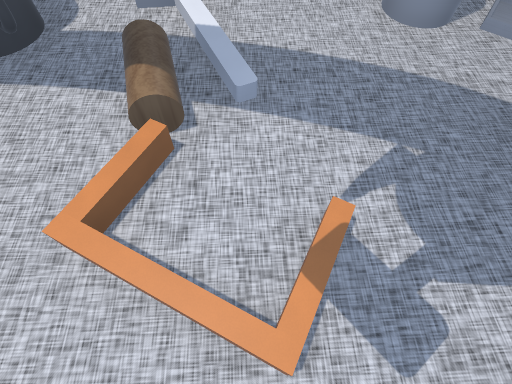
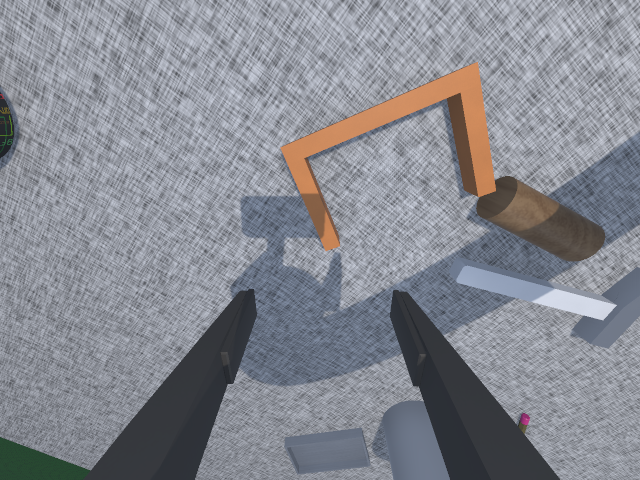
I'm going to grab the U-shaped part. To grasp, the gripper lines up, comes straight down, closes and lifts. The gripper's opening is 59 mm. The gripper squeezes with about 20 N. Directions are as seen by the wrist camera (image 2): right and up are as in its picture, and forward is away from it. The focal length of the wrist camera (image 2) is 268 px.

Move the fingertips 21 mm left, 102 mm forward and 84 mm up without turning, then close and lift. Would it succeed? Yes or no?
Yes

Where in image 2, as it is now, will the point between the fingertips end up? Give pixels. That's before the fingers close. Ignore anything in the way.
(295, 170)
